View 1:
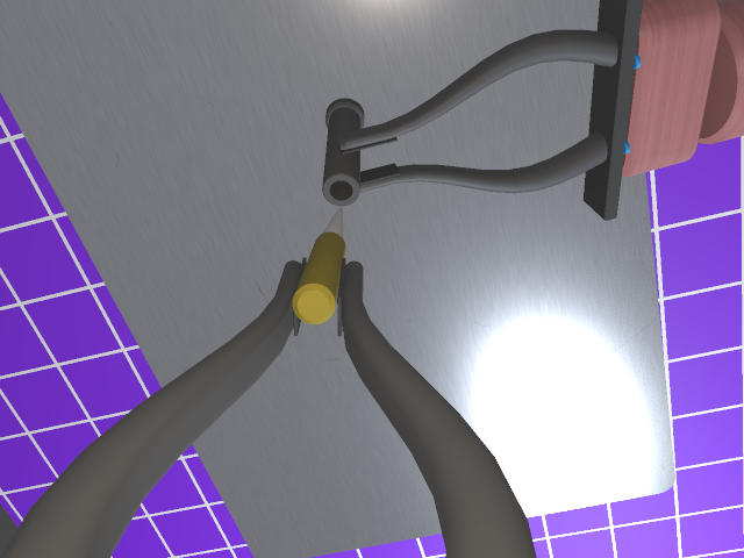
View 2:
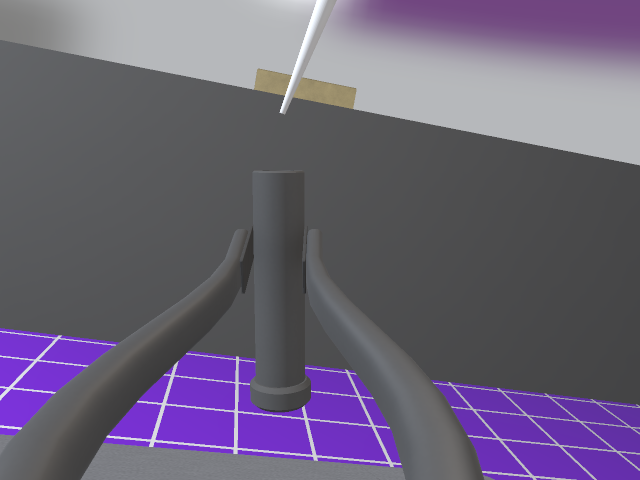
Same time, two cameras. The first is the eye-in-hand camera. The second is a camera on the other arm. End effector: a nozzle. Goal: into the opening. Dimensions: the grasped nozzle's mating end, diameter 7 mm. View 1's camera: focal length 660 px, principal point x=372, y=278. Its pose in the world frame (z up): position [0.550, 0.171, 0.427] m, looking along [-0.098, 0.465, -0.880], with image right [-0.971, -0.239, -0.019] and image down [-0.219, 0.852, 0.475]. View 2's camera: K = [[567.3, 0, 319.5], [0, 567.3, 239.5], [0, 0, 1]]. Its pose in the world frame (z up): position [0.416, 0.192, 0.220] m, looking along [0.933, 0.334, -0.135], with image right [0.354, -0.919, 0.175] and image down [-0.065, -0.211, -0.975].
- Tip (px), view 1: x=340, y=209
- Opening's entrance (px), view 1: x=341, y=190
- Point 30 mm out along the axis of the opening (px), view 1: x=338, y=241
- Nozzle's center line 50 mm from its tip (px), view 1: x=331, y=243
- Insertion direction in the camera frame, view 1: [-0.01, -0.62, 0.78]
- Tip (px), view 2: x=282, y=113
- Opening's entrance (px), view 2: x=278, y=170
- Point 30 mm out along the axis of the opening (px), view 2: x=277, y=45
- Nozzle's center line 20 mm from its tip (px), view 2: x=313, y=34
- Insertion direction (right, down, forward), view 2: [0.00, 0.99, 0.14]
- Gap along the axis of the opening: 13.9 mm
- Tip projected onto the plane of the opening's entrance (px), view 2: x=282, y=170
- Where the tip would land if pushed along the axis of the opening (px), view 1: x=341, y=187

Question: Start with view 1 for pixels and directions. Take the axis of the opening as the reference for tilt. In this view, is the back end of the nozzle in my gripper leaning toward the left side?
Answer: Yes

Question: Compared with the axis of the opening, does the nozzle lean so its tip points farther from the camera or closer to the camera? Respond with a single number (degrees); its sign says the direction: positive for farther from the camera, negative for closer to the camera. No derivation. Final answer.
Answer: 22.5

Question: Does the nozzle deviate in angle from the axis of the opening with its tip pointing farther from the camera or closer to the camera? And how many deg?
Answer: Farther, 22.5°

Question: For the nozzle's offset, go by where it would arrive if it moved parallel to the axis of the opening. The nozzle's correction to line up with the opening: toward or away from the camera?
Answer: Away

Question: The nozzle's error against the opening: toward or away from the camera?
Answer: Toward

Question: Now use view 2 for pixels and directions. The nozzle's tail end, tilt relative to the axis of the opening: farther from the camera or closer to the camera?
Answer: Closer

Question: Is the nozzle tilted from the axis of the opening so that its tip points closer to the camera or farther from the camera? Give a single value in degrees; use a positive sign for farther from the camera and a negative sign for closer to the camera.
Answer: 4.0
